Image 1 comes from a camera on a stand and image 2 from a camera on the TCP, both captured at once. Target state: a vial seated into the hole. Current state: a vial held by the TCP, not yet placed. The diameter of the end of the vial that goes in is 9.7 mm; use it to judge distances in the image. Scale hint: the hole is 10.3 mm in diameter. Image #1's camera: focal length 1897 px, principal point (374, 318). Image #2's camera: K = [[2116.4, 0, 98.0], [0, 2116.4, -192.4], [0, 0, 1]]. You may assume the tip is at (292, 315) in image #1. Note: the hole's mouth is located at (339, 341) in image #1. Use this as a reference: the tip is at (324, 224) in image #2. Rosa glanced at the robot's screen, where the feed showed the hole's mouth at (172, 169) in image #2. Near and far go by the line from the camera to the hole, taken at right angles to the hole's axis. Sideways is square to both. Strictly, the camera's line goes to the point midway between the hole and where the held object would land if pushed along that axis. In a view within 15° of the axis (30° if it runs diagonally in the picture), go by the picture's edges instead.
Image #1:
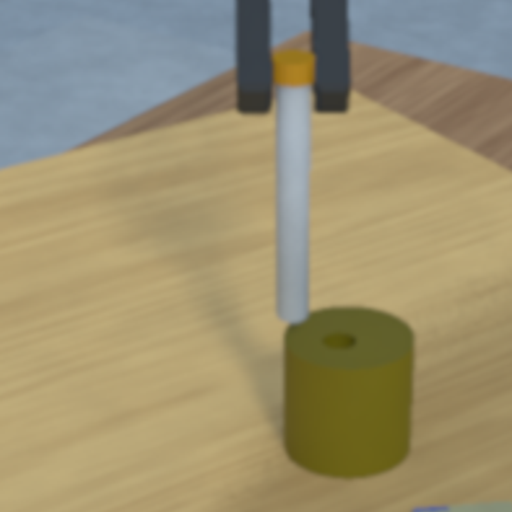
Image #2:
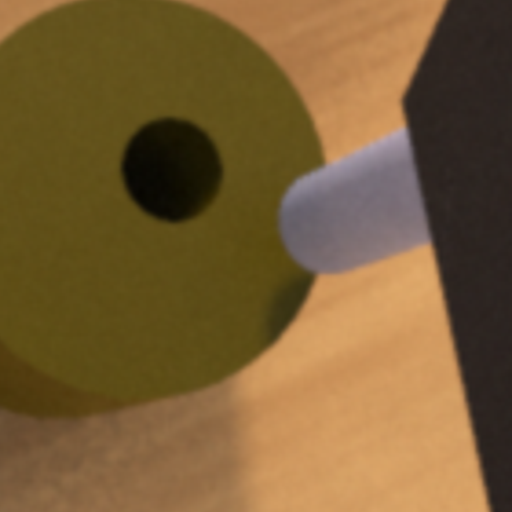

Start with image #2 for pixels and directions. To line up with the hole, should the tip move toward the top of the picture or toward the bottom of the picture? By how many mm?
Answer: 11.3 mm up

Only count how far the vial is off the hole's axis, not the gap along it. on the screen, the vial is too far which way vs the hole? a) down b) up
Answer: a

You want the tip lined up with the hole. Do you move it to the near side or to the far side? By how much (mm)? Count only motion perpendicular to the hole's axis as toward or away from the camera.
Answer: 9.1 mm to the near side

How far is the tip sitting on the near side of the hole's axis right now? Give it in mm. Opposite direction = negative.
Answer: -9.1

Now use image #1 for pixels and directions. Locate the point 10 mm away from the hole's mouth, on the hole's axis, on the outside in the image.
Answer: (340, 311)

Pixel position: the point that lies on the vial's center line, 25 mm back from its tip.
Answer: (292, 240)

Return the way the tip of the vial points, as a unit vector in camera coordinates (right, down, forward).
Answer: [-0.02, 0.88, 0.48]

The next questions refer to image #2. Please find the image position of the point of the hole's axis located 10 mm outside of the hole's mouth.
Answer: (199, 152)

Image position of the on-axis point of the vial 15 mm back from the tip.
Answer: (378, 201)

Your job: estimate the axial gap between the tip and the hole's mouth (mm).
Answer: 6.7

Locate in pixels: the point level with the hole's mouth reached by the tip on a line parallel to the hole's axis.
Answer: (302, 233)

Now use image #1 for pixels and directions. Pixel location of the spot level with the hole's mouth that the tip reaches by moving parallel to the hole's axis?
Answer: (292, 335)

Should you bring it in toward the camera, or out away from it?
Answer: In toward the camera

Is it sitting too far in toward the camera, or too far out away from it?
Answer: Too far out away from it
